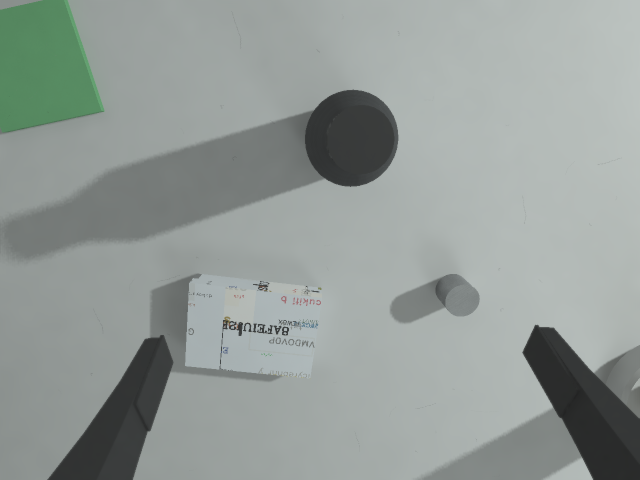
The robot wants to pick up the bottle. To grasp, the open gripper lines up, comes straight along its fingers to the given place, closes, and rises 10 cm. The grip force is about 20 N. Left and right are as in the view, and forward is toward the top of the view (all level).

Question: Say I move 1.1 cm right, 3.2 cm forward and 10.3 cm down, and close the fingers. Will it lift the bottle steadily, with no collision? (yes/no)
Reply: no

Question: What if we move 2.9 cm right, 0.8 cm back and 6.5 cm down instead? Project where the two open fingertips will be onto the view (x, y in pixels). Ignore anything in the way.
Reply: (290, 283) and (507, 278)

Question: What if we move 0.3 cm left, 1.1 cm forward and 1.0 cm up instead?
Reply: (135, 329) and (544, 319)

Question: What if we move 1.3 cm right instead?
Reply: (219, 347) and (576, 338)

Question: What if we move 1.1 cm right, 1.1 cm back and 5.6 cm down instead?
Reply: (245, 298) and (475, 292)

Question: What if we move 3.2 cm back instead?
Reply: (180, 447) and (512, 436)

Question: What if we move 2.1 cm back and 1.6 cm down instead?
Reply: (193, 381) and (492, 372)

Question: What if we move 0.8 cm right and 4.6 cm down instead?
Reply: (233, 283) and (483, 277)
